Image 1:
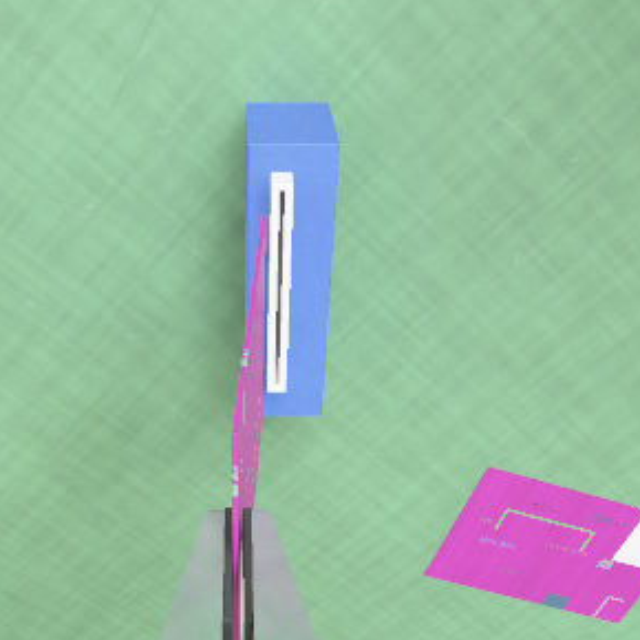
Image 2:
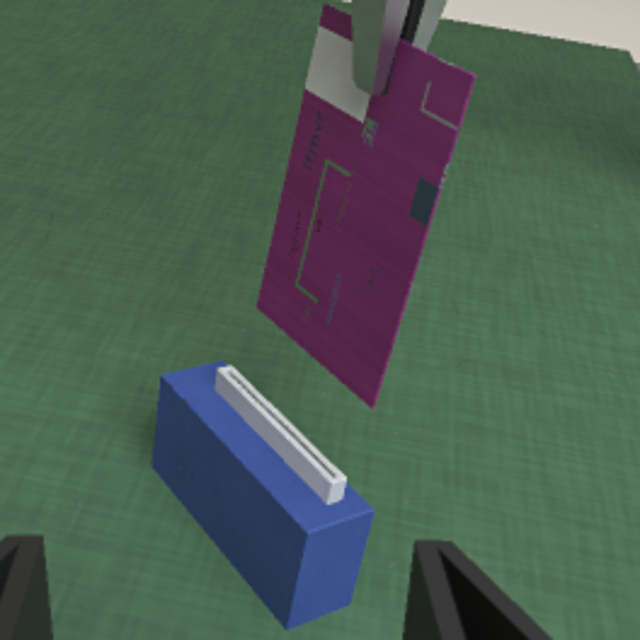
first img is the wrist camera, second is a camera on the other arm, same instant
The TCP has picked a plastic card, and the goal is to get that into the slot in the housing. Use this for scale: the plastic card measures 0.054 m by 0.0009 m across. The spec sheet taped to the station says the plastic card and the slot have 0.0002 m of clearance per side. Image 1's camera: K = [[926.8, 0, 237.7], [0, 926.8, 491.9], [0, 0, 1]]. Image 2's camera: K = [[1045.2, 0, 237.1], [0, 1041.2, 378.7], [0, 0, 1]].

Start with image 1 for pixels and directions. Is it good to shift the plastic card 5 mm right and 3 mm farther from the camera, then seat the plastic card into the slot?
No. Swing the plastic card's rear end 4 degrees right, pivoting on its tip. Then make that move, and guide it straight in.
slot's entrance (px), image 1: [279, 295]
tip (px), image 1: [262, 325]
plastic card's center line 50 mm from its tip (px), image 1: [248, 445]
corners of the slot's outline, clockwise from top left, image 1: [279, 196], [284, 196], [279, 383], [274, 383]
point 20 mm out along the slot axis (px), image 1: [282, 332]
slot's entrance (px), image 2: [278, 419]
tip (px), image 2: [311, 355]
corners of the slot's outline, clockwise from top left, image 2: [227, 371], [231, 370], [335, 472], [331, 474]
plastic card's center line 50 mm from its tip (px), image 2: [356, 183]
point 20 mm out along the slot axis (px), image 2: [289, 360]
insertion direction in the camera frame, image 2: [-0.13, 0.82, 0.55]
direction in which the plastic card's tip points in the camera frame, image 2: [-0.19, 0.84, 0.51]
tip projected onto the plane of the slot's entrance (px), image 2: [298, 420]
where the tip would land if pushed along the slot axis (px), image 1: [260, 285]
